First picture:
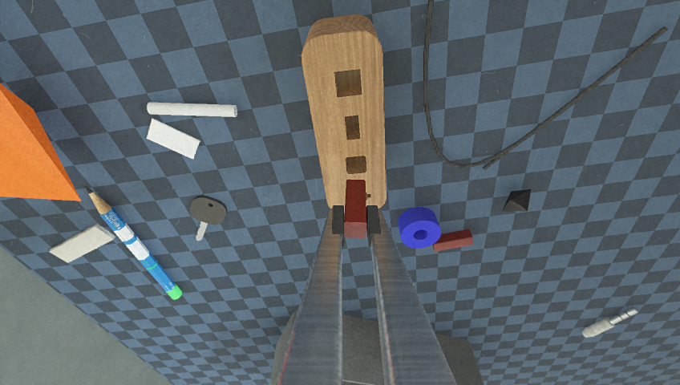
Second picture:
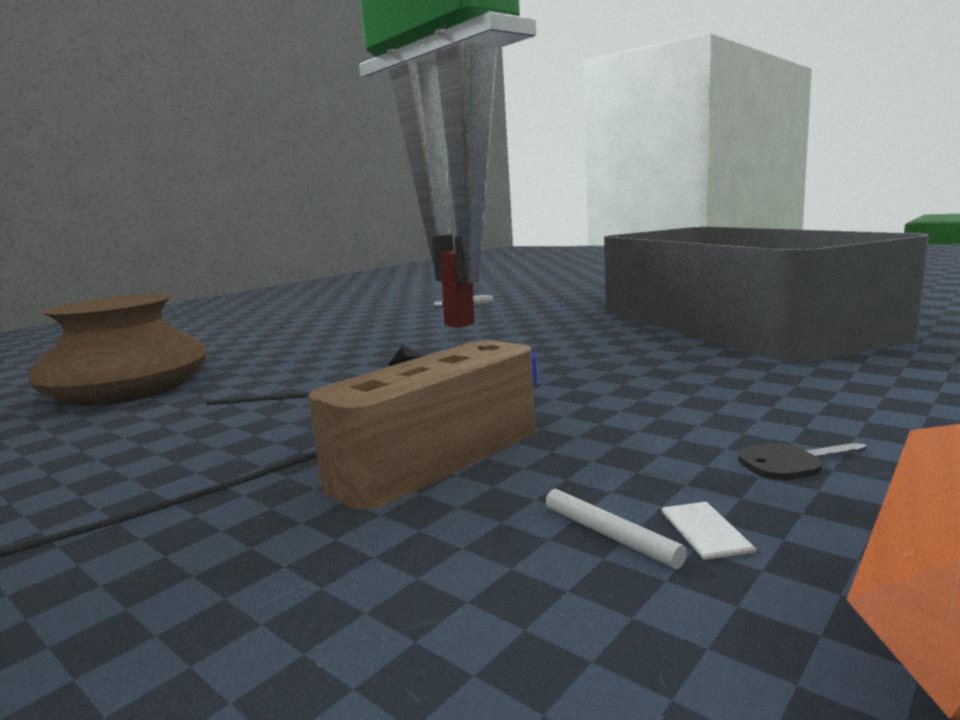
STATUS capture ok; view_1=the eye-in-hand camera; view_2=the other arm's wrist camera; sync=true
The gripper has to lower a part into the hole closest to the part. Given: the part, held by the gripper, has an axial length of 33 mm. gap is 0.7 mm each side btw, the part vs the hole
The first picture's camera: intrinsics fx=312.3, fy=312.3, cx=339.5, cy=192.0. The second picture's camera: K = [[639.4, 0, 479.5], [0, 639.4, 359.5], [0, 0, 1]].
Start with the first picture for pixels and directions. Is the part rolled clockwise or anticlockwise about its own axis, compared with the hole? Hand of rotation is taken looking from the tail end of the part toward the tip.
clockwise
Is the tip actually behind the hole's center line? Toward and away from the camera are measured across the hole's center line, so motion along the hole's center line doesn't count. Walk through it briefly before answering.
The first picture: tip at (355, 187), hole at (356, 165)
The second picture: tip at (459, 324), hole at (453, 359)
Let g be the gap along the axis, d the offset away from the first picture's camera, and s the offset to the right in the first picture
s ≈ -1.2 mm
In the first picture it looks 11.9 mm out along the axis: 0.55 g + 0.83 d = 11.9
In the second picture it looks 15.3 mm out along the axis: 0.97 g + 0.16 d + 0.18 s = 15.3
Solving: g = 15.3 mm, d = 4.2 mm
Answer: yes
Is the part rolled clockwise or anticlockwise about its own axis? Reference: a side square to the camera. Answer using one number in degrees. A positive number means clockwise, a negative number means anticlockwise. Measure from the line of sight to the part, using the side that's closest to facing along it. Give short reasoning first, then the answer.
Across its tip, its midline runs from (346, 186) to (365, 187)
Square to the camera, that would run from (346, 187) to (365, 187)
So it's rolled about 1° clockwise
Answer: 1
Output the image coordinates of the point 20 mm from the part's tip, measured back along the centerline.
(355, 212)
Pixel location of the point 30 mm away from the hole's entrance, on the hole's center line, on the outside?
(358, 198)
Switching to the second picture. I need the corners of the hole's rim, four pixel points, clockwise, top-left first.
(435, 360), (453, 354), (472, 357), (453, 363)
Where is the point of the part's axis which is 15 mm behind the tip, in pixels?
(457, 291)
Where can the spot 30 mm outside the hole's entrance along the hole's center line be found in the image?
(448, 293)
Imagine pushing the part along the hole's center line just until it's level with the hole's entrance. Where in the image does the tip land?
(462, 357)
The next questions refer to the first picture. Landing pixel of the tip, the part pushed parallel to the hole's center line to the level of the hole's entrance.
(354, 171)
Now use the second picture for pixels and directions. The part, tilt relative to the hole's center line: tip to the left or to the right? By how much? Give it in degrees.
2° left
